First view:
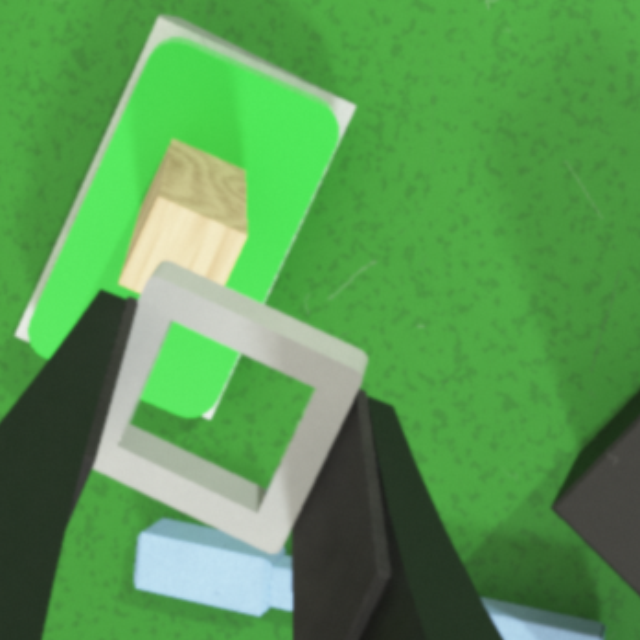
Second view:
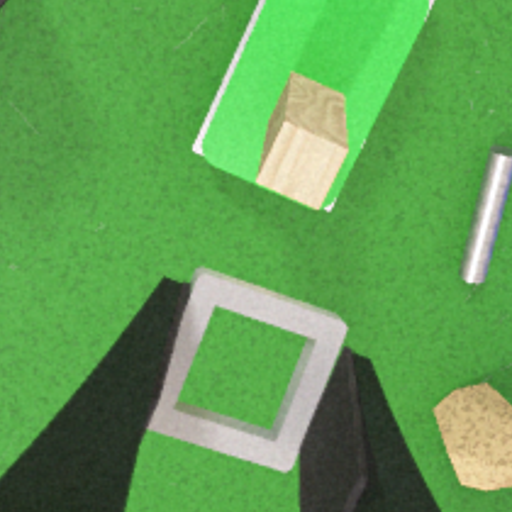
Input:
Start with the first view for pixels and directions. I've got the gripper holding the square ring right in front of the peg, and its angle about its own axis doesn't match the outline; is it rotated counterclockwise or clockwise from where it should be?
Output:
It's rotated 2° counterclockwise from where it should be.
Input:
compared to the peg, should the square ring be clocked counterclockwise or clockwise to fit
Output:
clockwise
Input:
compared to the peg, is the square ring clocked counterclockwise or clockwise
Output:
counterclockwise
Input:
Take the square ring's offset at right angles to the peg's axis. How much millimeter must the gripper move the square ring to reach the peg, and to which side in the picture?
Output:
6.6 mm to the left
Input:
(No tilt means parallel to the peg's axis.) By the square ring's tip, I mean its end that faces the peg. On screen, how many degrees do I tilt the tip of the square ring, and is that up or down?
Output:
9°, down
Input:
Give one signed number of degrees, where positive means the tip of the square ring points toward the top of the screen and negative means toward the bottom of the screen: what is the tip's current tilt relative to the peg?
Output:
9
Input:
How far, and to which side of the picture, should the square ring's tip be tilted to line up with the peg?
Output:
13° to the left
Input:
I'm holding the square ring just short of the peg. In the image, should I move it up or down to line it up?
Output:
down
